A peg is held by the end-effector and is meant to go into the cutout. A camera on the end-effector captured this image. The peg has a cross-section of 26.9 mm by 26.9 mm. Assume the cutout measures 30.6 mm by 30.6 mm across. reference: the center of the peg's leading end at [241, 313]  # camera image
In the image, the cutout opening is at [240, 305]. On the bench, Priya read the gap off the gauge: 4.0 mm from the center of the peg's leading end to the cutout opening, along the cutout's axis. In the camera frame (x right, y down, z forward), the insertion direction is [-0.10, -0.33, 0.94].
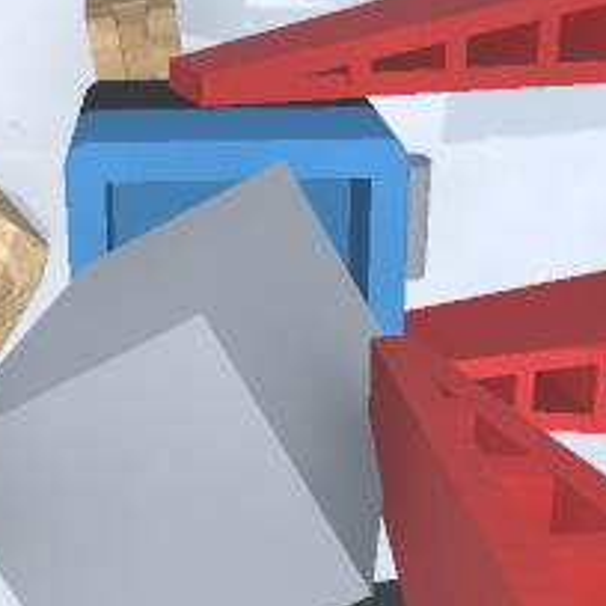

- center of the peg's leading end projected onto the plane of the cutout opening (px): [239, 301]

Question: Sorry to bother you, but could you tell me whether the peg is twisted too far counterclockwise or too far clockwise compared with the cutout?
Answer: Counterclockwise

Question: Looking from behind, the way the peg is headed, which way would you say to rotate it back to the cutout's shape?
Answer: Clockwise.

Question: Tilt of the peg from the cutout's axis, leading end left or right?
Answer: right

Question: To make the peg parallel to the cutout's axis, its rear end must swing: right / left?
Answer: right

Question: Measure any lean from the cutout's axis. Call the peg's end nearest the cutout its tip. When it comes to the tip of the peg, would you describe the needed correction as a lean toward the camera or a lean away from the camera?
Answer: Toward

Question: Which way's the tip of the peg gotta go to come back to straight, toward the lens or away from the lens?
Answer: Toward

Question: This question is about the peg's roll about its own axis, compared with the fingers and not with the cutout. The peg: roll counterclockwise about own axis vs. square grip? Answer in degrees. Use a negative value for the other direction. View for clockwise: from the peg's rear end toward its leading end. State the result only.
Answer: 30
